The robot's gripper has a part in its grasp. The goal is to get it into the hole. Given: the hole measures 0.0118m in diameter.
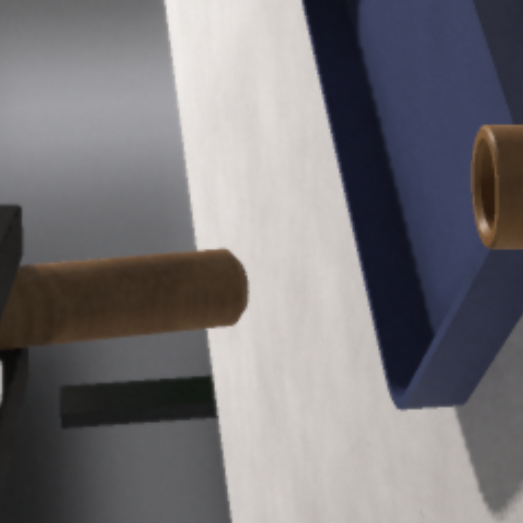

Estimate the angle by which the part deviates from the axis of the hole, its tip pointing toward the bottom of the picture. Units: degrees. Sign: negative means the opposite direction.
-4
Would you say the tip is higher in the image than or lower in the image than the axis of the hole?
Lower
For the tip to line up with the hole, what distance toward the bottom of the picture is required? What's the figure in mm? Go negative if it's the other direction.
-13
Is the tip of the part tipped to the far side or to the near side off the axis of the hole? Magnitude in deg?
20 degrees to the far side
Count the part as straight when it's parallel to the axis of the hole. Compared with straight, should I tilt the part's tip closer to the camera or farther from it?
Closer to the camera.
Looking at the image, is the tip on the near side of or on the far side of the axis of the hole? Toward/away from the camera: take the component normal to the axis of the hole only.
Far side
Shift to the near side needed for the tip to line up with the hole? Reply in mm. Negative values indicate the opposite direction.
5
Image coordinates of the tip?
(238, 285)
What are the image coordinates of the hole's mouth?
(484, 187)
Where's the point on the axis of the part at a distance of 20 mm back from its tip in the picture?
(102, 298)
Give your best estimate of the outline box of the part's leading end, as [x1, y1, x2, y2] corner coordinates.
[228, 259, 248, 312]
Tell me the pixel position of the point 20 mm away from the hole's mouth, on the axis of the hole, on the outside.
(337, 187)
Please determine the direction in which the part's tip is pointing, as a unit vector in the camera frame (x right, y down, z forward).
[0.96, -0.03, 0.29]
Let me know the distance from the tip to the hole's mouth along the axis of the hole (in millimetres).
34
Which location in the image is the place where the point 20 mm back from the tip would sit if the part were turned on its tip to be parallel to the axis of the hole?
(97, 286)
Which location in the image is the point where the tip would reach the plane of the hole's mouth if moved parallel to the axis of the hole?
(480, 285)
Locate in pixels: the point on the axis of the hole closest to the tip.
(237, 188)
